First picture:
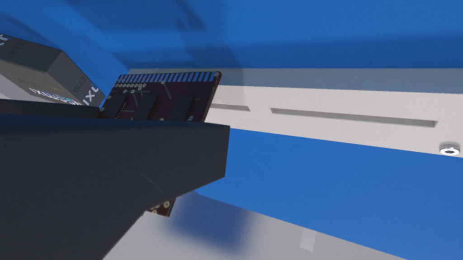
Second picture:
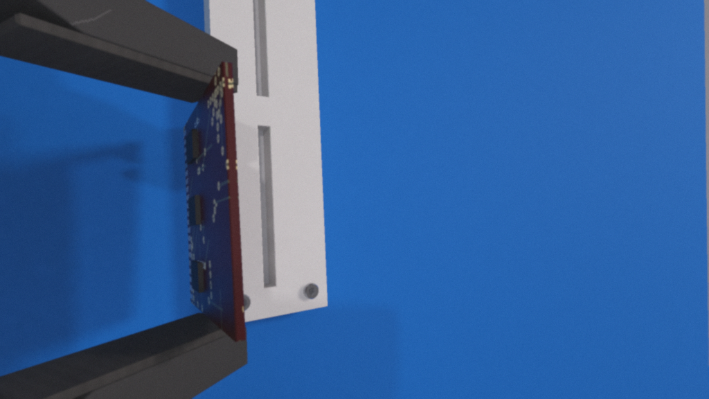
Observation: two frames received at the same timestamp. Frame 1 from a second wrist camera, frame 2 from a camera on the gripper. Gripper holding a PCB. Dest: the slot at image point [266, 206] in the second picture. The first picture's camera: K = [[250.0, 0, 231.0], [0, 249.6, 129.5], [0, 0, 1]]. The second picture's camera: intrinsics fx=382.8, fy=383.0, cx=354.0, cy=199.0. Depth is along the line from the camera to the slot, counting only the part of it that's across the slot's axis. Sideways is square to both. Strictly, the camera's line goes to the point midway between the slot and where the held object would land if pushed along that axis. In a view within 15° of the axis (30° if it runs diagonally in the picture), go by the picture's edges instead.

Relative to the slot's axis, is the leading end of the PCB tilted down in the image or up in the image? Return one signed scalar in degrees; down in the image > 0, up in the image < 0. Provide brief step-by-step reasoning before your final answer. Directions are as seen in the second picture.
Leading end at (190, 213)
30 mm back along its center line: (215, 204)
If it were straight, that would be at (216, 212)
The difference has a component of 7.4 px up in the image
At about 5.4 px/mm, that's 7.4 / 5.4 = 1.4 mm
Its back end leans asin(1.4 / 30) = 3° that way, so its leading end points down in the image
Answer: 3

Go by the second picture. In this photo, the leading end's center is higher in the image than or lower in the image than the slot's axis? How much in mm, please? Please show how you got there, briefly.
Leading end at (190, 213), slot at (266, 206)
Gap along the axis ≈ 1.1 mm
Pushed straight in, it lands at (189, 213)
Its miss has a component of 8.3 px down in the image
Scale that way ≈ 3.73 px/mm
Offset = 8.3 / 3.73 = 2.2 mm
Answer: Lower, 2.2 mm

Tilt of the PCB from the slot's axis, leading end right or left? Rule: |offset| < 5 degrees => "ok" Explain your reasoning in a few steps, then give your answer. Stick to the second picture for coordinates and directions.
Leading end at (190, 213)
30 mm back along its center line: (215, 204)
If it were straight, that would be at (216, 212)
The difference has a component of 0.8 px left
At about 5.62 px/mm, that's 0.8 / 5.62 = 0.1 mm
Its back end leans asin(0.1 / 30) = 0° that way
Answer: ok

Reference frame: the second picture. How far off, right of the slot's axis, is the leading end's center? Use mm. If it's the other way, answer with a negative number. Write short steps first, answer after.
Leading end at (190, 213), slot at (266, 206)
Gap along the axis ≈ 1.1 mm
Pushed straight in, it lands at (189, 213)
Its miss has a component of 77.1 px left
Scale that way ≈ 3.8 px/mm
Offset = 77.1 / 3.8 = 20.3 mm
Answer: -20.3
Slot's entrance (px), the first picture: (198, 104)
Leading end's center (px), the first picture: (165, 74)
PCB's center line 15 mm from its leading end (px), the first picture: (147, 111)
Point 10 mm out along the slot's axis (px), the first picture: (188, 125)
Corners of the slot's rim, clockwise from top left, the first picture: (154, 99), (247, 106), (250, 111), (159, 103)
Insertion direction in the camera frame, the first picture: [0.32, -0.87, 0.37]
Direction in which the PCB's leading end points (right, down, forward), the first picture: [0.28, -0.88, 0.40]
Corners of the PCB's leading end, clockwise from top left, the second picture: (183, 129), (190, 129), (197, 299), (190, 300)
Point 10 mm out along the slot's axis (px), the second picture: (279, 205)
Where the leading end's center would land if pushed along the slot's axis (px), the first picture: (167, 71)
